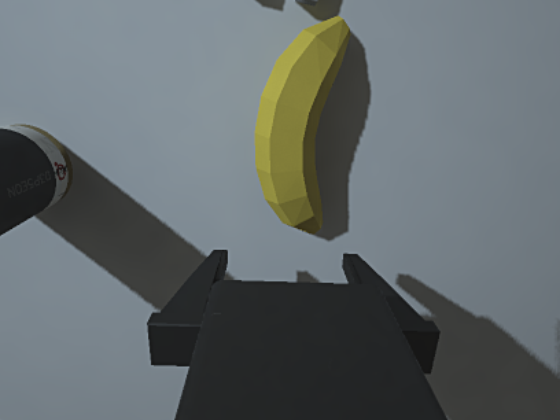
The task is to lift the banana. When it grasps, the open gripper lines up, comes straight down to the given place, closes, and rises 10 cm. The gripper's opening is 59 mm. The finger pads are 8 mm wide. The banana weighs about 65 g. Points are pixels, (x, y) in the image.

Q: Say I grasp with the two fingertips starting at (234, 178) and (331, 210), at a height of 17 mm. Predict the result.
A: It slips out of the fingers as they lift.
